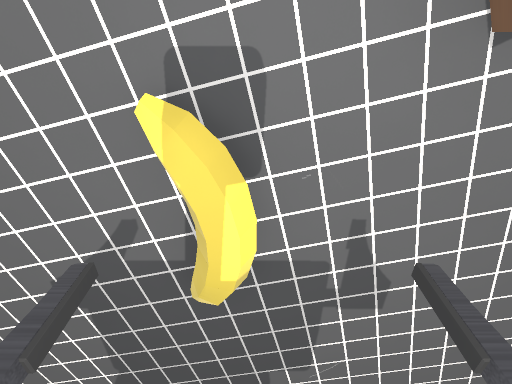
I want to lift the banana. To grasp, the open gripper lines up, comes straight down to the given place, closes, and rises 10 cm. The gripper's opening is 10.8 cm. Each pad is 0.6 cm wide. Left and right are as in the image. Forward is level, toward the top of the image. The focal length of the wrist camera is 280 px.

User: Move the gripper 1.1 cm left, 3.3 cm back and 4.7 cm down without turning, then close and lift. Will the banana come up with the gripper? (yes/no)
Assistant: yes

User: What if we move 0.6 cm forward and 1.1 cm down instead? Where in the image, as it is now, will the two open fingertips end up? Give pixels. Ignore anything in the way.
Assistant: (106, 233) and (403, 233)

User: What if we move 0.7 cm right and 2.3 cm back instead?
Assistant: (132, 312) and (414, 312)
